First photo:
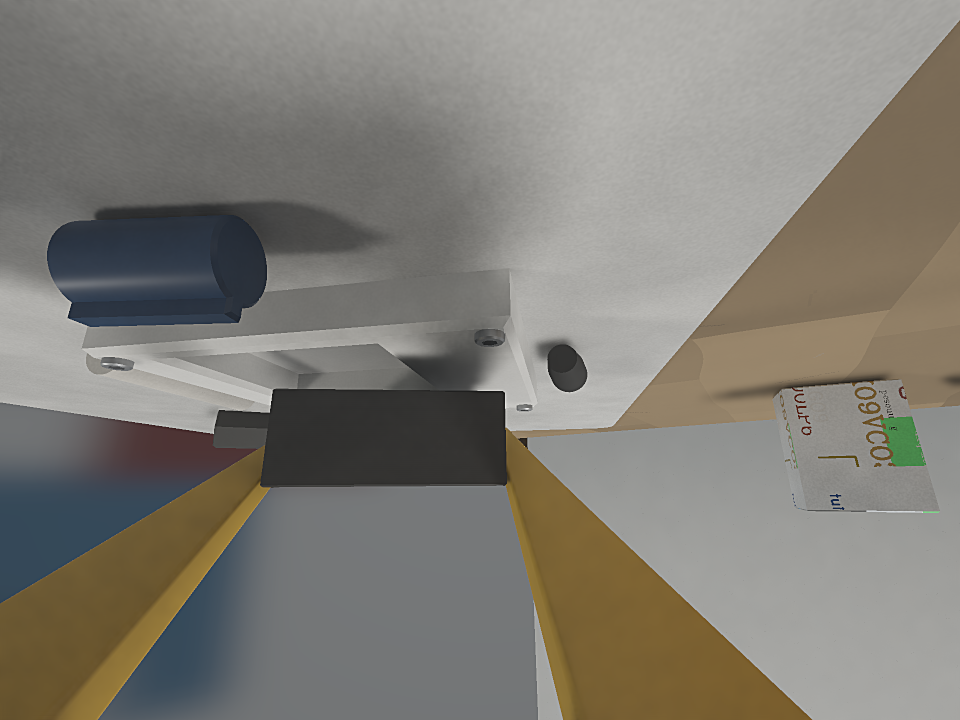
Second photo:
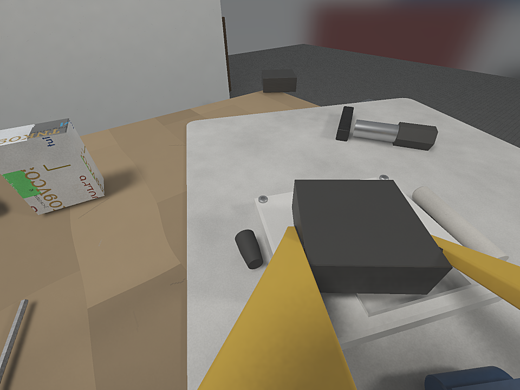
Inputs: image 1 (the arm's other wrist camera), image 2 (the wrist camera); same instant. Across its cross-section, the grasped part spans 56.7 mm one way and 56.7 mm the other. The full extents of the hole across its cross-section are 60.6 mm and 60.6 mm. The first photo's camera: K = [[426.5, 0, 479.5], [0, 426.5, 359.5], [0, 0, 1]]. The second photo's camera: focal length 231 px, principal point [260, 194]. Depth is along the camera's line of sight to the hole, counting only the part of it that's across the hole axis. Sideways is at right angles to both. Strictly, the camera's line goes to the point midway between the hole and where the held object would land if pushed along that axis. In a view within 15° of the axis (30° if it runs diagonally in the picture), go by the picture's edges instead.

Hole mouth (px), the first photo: [324, 381]
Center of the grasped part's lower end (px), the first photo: [402, 409]
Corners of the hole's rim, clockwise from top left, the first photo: [162, 361], [373, 346], [440, 395], [295, 402]
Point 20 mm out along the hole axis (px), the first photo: [318, 443]
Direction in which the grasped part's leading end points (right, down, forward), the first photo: [-0.01, -0.96, 0.28]
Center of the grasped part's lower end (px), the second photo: [347, 243]
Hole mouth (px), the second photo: [385, 247]
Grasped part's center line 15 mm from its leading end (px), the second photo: [354, 225]
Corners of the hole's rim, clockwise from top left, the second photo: [316, 220], [395, 204], [473, 282], [369, 311]
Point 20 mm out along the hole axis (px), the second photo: [397, 224]
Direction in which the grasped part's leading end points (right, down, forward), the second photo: [0.02, 0.76, 0.65]
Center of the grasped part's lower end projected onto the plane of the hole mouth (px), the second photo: [343, 254]
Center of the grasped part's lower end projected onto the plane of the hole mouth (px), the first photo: [403, 378]

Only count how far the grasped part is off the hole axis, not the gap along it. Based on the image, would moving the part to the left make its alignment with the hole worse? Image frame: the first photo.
No

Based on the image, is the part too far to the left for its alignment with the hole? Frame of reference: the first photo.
No

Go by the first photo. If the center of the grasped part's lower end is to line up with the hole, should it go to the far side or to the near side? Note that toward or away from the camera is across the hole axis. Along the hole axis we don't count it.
Far side

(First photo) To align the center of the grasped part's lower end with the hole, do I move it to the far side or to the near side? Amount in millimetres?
Far side, 9.9 mm

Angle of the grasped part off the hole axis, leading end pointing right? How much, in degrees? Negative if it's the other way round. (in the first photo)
0

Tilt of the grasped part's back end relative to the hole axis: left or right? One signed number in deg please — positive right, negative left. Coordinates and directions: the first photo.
0

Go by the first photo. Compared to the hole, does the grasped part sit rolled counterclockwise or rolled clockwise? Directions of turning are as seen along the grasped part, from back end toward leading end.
Clockwise

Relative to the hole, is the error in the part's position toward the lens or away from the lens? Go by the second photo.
Toward the lens

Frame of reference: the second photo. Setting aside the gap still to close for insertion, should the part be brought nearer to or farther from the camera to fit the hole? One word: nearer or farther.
farther
